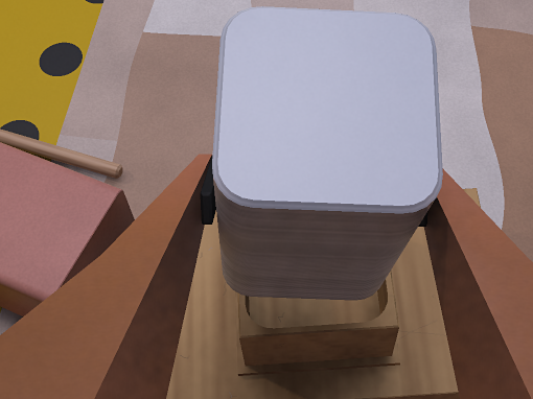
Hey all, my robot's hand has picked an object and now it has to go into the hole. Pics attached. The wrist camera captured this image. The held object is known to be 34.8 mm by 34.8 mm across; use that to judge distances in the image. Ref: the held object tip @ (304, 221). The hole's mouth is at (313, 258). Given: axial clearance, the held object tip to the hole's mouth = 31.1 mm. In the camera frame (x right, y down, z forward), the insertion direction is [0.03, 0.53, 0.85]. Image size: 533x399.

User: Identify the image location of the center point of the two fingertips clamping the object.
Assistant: (314, 167)
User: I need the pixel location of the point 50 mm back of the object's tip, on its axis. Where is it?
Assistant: (324, 124)
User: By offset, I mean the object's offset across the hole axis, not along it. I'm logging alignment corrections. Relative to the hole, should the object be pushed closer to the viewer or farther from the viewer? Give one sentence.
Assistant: It should be pushed farther from the viewer.
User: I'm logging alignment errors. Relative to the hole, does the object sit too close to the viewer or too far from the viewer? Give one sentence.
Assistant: It sits too close to the viewer.
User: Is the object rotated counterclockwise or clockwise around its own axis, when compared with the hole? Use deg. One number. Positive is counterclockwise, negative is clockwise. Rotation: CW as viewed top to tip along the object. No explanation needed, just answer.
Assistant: -4.9
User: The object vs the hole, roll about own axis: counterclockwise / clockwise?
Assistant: Clockwise
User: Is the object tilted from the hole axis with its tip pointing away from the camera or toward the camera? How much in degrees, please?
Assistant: Away, 9.1 deg
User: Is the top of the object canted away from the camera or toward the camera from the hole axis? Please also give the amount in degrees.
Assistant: Toward, 9.1 deg
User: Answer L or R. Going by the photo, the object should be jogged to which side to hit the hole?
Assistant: R
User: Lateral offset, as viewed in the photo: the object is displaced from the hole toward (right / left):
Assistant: Left
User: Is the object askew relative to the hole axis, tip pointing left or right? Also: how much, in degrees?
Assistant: Left, 4.2 deg
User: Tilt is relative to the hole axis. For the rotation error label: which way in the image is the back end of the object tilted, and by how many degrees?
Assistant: Right, 4.2°
